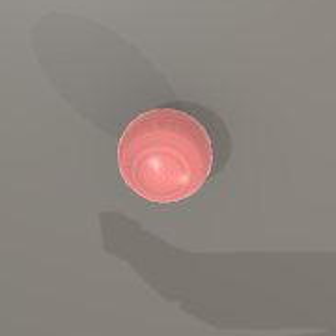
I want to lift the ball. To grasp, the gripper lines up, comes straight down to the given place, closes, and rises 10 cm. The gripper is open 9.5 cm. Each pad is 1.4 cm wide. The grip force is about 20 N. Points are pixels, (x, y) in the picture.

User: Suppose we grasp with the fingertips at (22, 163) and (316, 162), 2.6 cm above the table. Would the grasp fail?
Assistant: Yes.
